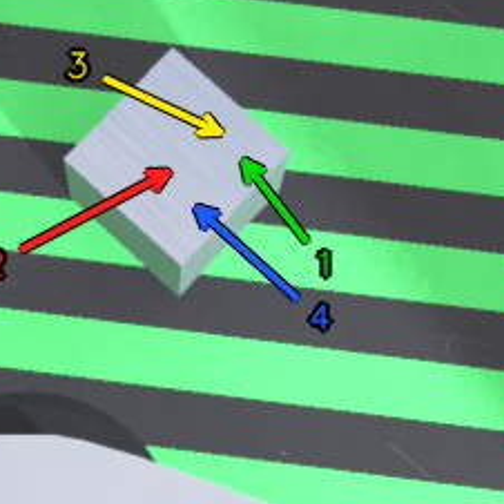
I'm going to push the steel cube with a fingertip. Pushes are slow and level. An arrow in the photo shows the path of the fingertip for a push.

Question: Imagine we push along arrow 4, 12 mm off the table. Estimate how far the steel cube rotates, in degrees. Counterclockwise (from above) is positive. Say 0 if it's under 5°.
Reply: 0
